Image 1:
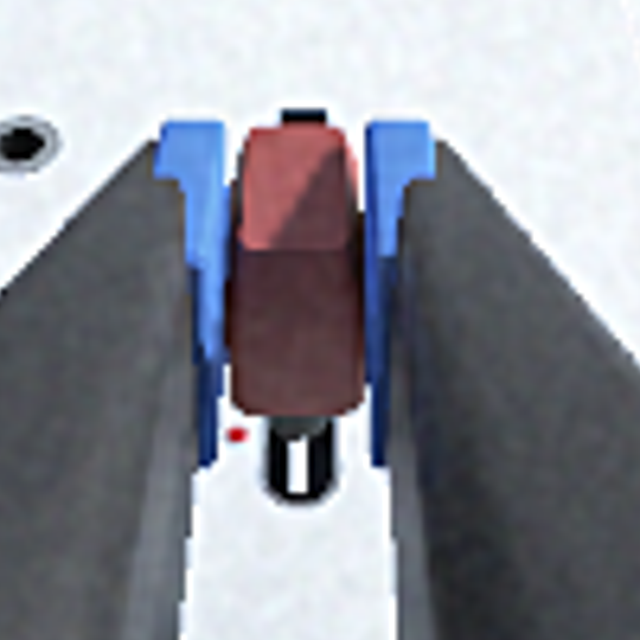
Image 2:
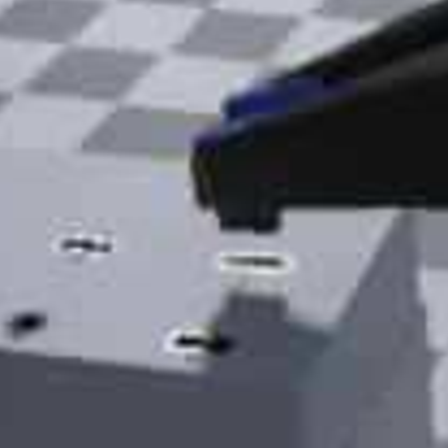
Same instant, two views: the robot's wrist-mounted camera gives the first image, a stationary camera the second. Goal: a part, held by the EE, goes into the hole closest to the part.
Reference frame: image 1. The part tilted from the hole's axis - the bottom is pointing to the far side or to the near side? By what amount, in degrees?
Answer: near side, 2°

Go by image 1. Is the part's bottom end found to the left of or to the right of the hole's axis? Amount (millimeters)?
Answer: left, 0.1 mm
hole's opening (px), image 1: (299, 435)
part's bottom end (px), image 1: (298, 378)
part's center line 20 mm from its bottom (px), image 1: (295, 218)
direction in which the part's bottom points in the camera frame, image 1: [0.00, 0.82, 0.58]
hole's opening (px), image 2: (254, 262)
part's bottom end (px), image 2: (250, 227)
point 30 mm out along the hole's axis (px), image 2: (241, 138)
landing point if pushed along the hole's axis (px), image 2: (254, 263)
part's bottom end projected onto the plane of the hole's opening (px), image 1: (298, 436)

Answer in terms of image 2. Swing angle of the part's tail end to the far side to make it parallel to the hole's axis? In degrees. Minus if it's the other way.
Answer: -1

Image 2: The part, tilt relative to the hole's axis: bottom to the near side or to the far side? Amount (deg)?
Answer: near side, 1°
